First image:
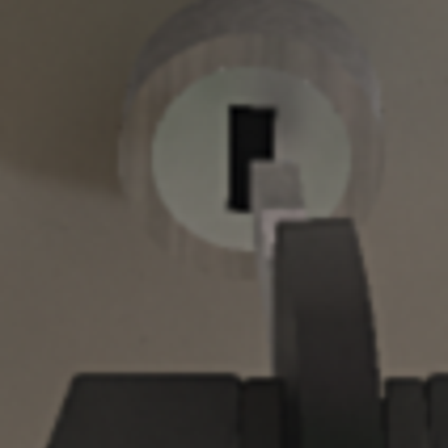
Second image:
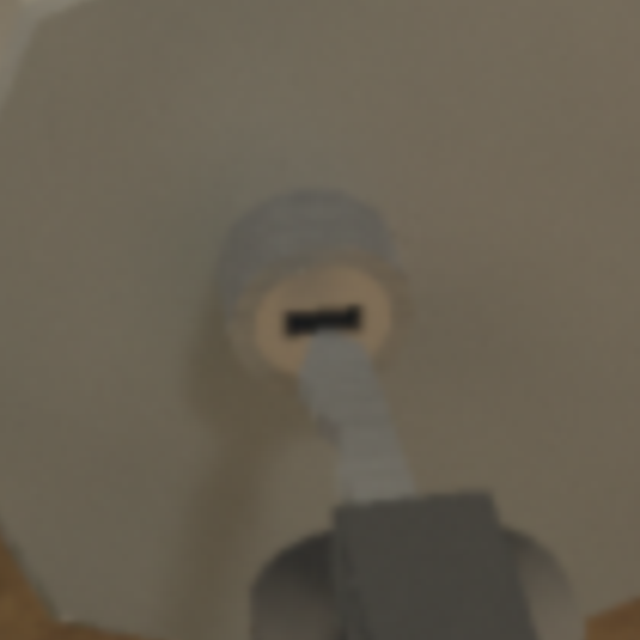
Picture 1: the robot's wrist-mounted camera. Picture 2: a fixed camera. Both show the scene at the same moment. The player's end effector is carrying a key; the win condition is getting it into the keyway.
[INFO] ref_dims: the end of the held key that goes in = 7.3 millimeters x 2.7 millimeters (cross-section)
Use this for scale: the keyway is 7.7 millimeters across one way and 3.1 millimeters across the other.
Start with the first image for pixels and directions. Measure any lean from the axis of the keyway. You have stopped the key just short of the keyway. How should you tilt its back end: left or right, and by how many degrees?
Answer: Left, 4°
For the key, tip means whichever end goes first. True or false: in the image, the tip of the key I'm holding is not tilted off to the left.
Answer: False
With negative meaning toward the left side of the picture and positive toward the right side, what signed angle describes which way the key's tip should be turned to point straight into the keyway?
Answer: +4°
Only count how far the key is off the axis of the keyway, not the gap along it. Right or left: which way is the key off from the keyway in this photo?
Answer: It's off to the right.
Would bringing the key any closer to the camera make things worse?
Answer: Yes
